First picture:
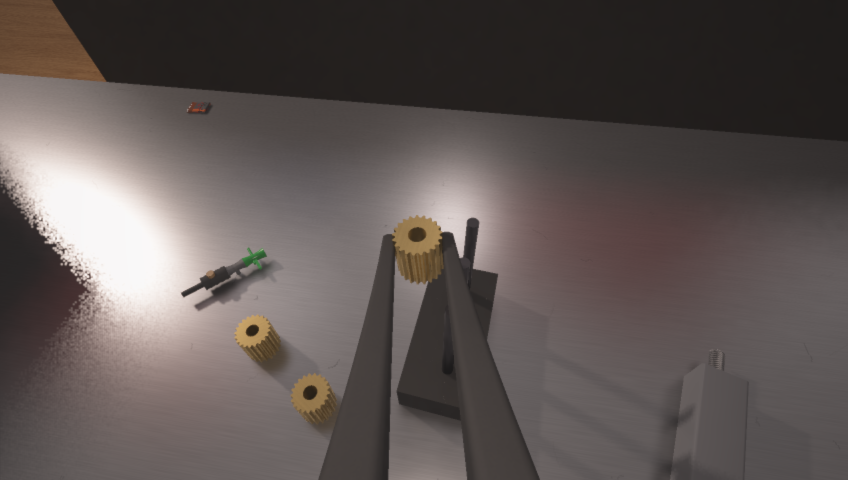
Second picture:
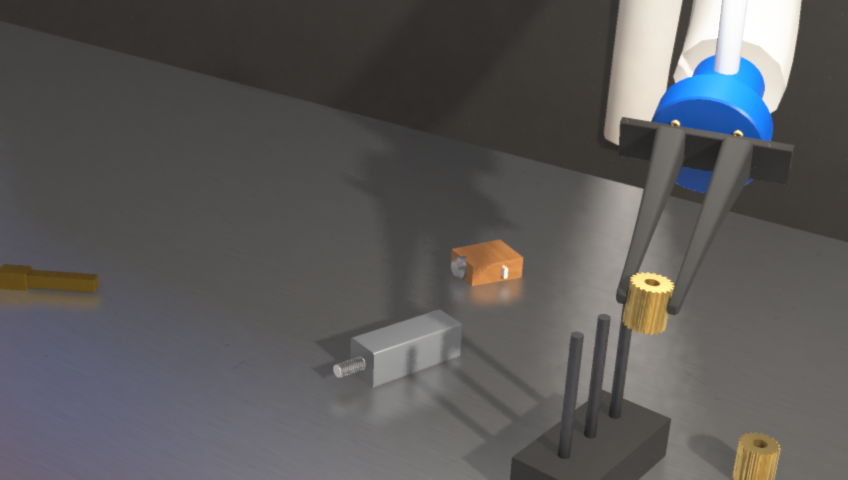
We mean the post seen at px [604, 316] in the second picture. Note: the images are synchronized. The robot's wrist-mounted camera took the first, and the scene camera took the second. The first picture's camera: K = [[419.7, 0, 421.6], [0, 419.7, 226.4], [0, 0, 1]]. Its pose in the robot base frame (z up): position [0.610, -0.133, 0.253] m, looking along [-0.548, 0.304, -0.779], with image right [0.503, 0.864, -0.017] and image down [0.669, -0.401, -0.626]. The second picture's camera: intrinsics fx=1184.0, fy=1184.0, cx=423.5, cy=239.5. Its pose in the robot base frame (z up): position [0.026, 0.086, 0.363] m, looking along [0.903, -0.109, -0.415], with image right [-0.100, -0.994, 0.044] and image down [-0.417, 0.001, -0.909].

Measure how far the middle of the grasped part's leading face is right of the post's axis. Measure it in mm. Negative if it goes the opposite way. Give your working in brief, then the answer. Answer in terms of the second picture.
Bottom at [644, 323], post at [604, 316]
Gap along the axis ≈ 0.7 mm
Pushed straight on, it lands at [643, 325]
Its miss has a component of 40.2 px right
Scale that way ≈ 2.08 px/mm
Offset = 40.2 / 2.08 = 19.3 mm
So: 19.3
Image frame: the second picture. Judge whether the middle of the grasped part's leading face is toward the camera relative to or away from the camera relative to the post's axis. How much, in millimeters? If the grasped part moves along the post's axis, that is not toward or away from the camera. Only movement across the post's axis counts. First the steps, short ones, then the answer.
The second picture: bottom at [644, 323], post at [604, 316]
The first picture: bottom at [420, 264], post at [463, 262]
Let g be the gap along the axis, d the offset away from the second picture's camera, and s the offset to the right in the second picture
s ≈ 19.3 mm
In the second picture it looks -0.9 mm out along the axis: 0.89 g + 0.46 d - 0.01 s = -0.9
In the first picture it looks -3.1 mm out along the axis: 0.56 g - 0.77 d - 0.3 s = -3.1
Solving: g = 0.7 mm, d = -3.0 mm
So: Toward, 3.0 mm
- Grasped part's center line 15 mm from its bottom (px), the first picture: [418, 245]
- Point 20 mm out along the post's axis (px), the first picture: [466, 236]
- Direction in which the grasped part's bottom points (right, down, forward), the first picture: [0.07, 0.62, 0.78]
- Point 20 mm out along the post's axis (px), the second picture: [608, 280]
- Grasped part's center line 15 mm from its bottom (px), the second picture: [649, 296]
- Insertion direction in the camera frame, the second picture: [-0.04, 0.91, 0.41]
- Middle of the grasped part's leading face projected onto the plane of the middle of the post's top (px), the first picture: [421, 265]
